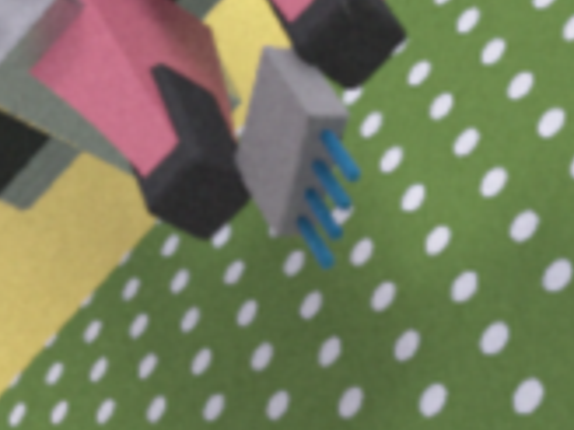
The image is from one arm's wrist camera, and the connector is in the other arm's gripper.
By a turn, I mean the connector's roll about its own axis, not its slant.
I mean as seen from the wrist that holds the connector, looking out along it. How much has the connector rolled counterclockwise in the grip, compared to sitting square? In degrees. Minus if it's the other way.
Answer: -30
